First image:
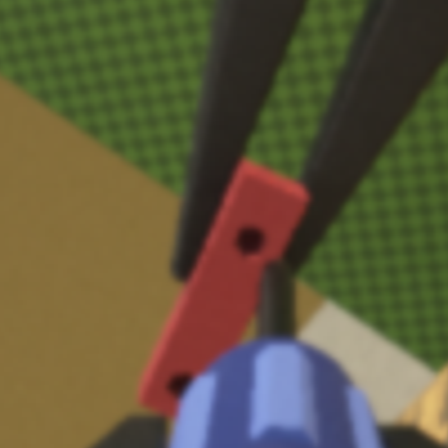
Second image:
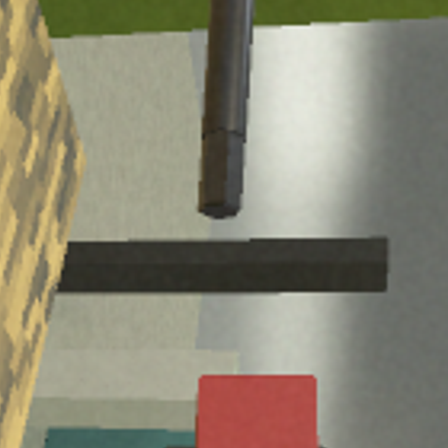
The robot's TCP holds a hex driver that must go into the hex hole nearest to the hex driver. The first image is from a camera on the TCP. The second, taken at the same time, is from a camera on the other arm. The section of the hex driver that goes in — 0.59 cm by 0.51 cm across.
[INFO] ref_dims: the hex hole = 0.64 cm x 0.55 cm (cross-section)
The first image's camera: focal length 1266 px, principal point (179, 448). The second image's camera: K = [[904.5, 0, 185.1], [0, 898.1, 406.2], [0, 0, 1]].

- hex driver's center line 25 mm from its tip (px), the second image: (230, 34)
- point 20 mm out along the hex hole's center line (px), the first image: (254, 264)
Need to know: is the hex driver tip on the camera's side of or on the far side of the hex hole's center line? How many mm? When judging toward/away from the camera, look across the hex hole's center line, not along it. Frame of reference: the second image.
camera's side, 1.0 mm
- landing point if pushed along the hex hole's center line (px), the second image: (220, 391)
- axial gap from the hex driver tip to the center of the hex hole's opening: 23.6 mm
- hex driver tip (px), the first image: (276, 273)
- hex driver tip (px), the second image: (218, 212)
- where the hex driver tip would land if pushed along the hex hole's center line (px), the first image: (269, 246)
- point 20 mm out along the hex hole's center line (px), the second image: (247, 241)
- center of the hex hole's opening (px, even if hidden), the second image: (248, 392)
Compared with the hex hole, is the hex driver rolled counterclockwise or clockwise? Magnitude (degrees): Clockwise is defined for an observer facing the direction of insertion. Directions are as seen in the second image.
Hard to tell from this view: probably between 7 degrees counterclockwise and 40 degrees counterclockwise. A closer look or another angle would help.
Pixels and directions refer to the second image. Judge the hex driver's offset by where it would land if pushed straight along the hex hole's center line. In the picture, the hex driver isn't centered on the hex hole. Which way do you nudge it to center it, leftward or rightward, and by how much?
Rightward, 3.6 mm
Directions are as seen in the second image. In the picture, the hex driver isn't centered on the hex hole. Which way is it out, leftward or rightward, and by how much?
Leftward, 3.6 mm
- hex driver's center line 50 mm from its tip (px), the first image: (275, 343)
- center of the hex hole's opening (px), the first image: (250, 241)
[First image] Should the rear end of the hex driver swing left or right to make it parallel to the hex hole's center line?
right
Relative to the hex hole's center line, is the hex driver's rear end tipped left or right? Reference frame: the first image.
left
